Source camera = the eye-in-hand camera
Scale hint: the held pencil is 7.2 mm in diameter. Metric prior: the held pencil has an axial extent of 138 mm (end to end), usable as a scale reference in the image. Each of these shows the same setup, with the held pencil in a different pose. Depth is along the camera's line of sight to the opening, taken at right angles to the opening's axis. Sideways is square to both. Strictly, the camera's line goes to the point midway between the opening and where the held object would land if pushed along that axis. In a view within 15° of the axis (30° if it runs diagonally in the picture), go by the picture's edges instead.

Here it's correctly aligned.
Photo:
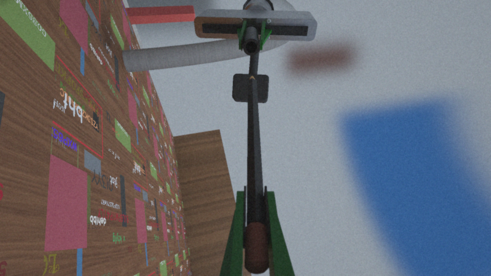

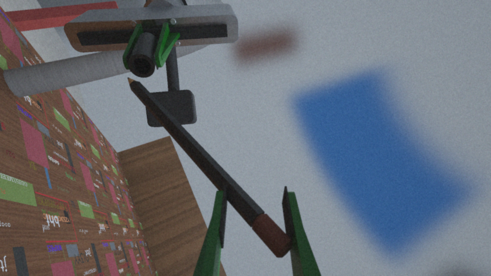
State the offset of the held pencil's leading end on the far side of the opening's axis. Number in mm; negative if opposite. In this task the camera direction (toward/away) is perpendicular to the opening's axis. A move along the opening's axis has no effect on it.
6.5
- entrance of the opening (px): (141, 66)

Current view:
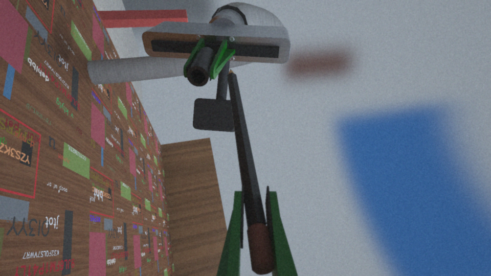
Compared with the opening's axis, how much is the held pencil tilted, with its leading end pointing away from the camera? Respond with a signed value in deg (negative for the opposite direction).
0
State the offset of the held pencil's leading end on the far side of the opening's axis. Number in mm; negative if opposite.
-15.4
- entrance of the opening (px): (197, 76)

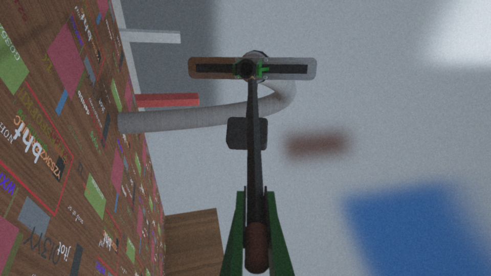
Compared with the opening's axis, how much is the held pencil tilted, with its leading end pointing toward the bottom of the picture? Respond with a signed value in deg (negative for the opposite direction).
-20
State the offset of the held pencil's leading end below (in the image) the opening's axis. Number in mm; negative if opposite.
4.2
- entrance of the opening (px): (246, 69)

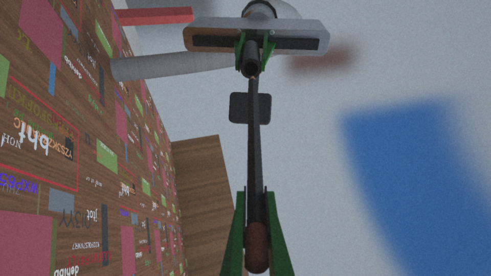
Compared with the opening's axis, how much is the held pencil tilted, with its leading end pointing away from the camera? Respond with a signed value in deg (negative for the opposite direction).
0
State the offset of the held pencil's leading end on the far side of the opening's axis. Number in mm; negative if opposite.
1.4
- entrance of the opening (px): (250, 68)

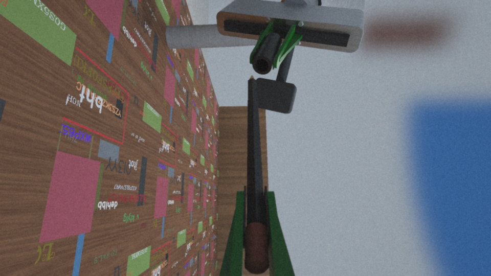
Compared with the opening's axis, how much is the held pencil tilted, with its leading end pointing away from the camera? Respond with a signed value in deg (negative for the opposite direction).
13
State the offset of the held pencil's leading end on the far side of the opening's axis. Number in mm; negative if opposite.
-1.4
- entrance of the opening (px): (261, 65)

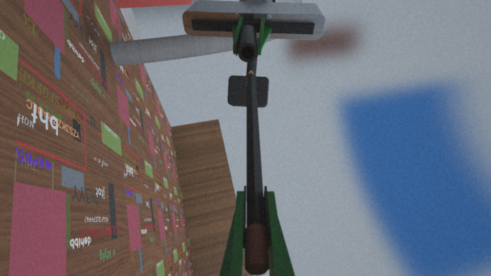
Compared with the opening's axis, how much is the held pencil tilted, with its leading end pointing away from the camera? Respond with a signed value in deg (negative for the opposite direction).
1
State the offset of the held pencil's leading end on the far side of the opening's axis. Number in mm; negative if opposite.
1.2
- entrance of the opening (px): (247, 52)

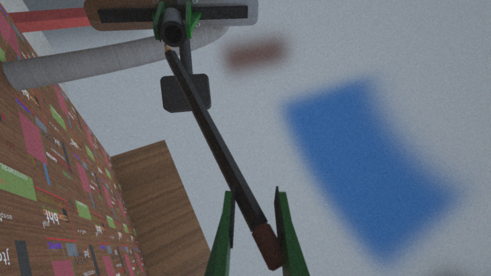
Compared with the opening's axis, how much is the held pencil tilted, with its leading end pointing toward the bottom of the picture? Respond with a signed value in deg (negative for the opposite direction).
-14
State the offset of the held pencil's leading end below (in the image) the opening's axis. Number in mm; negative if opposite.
2.7
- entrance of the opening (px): (173, 34)
